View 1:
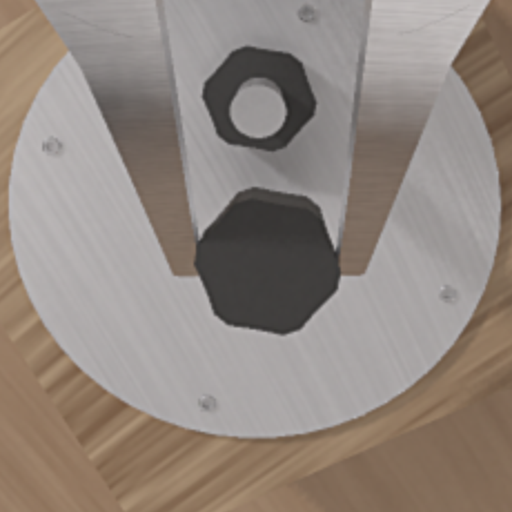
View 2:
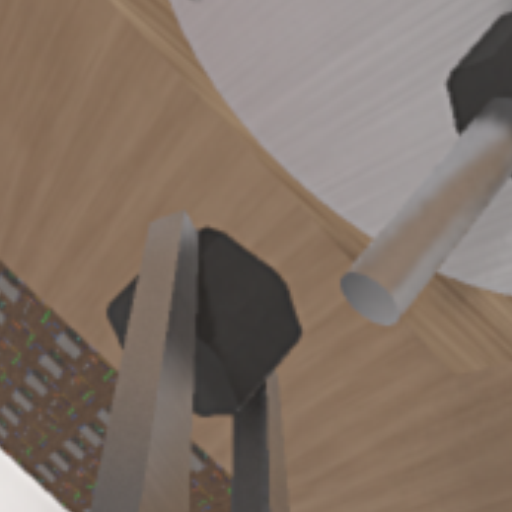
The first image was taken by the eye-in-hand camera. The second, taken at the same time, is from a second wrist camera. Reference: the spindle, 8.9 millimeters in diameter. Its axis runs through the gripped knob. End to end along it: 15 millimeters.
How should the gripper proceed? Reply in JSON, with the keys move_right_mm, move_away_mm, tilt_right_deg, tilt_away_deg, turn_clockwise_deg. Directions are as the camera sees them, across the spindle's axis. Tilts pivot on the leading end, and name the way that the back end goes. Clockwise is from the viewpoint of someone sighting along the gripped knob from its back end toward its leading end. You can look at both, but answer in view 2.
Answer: {"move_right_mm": 14.1, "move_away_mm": -19.0, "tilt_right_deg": 0, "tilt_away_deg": 2, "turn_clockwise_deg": 0}
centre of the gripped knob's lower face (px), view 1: (269, 249)
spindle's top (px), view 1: (258, 111)
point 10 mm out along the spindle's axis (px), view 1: (257, 116)
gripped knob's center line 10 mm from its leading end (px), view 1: (268, 261)
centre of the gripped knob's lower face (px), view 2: (237, 287)
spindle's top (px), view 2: (369, 299)
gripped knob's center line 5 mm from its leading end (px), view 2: (215, 311)
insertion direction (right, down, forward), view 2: [0.61, -0.67, 0.41]
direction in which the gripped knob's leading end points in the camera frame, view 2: [0.61, -0.66, 0.44]
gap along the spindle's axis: 0.0014 m
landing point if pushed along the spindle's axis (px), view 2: (243, 280)
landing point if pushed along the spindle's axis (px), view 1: (269, 248)
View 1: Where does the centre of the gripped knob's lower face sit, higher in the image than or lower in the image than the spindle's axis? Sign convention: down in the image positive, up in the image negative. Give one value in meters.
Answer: 0.0236
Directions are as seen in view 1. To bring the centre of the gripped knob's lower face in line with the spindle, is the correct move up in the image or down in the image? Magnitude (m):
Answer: 0.0236 m up
